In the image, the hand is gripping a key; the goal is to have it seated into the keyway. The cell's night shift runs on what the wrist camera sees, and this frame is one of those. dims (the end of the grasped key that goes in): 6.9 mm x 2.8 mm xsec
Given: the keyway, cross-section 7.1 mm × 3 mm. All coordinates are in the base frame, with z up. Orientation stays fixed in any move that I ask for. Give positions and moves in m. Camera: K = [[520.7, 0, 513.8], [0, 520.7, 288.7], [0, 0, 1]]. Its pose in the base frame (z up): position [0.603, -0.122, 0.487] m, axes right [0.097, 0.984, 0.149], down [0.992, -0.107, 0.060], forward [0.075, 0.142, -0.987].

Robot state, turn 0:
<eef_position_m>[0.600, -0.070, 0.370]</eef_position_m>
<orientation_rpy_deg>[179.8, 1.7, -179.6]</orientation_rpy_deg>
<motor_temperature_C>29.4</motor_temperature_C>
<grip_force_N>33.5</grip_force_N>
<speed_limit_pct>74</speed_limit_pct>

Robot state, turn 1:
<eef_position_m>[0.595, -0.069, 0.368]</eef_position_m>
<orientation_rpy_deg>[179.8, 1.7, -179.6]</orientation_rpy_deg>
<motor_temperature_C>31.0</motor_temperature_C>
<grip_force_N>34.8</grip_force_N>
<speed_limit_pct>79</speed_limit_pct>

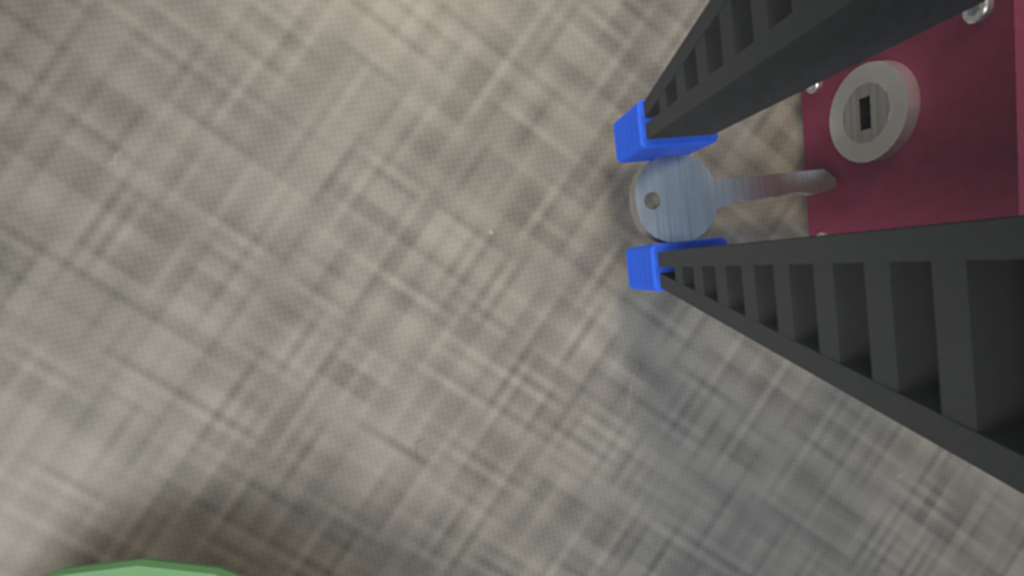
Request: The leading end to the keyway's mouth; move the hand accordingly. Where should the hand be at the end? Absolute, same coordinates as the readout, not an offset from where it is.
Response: [0.581, -0.069, 0.379]
